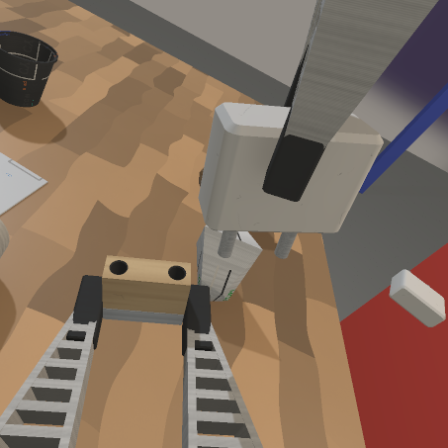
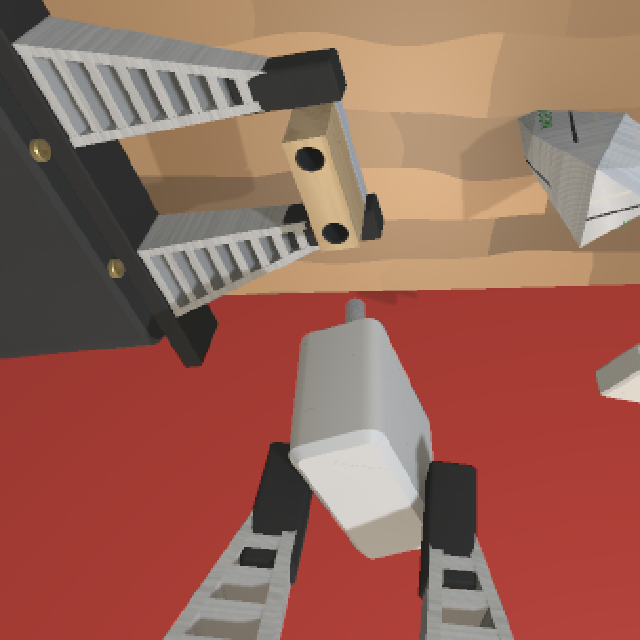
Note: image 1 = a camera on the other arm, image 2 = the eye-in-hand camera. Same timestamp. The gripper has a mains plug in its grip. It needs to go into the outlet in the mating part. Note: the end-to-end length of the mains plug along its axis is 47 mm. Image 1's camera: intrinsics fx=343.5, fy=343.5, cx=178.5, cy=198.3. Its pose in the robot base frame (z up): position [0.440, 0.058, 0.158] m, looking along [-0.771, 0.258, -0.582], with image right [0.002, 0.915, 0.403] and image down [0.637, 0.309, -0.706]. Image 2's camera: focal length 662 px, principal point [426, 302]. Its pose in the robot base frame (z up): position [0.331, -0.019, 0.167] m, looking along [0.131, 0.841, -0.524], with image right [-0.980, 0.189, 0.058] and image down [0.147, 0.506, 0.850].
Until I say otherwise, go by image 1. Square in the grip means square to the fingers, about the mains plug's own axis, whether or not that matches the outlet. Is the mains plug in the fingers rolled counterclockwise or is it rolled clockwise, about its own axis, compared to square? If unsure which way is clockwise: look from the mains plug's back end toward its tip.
Counterclockwise

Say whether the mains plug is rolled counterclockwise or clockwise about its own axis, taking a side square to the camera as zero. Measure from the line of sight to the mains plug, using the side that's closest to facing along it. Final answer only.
Counterclockwise

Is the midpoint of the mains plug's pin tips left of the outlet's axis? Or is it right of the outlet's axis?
Right

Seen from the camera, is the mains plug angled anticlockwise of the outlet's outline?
Yes

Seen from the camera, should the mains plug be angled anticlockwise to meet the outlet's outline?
No

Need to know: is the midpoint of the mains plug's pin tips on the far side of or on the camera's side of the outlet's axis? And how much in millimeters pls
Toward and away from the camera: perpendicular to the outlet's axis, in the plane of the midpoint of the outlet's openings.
10.0 mm to the far side

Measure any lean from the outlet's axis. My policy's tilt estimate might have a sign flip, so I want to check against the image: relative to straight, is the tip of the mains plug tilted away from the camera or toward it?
The tip is tilted toward the camera.

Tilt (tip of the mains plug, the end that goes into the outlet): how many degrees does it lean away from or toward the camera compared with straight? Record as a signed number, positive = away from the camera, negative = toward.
-3.9°
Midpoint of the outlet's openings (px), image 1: [148, 270]
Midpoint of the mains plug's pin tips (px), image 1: [252, 254]
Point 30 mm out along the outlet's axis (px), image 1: [155, 199]
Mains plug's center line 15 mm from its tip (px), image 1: [265, 218]
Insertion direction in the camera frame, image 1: [-0.12, 0.77, 0.63]
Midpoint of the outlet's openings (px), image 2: [323, 197]
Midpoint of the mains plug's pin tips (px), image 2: [369, 332]
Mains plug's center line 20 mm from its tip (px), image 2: [370, 397]
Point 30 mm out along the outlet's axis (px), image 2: [304, 289]
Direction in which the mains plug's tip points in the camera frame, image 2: [-0.07, -0.65, 0.75]
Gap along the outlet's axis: 8.9 mm
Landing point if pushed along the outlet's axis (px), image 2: [371, 307]
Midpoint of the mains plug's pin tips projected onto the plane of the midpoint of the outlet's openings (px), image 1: [245, 272]
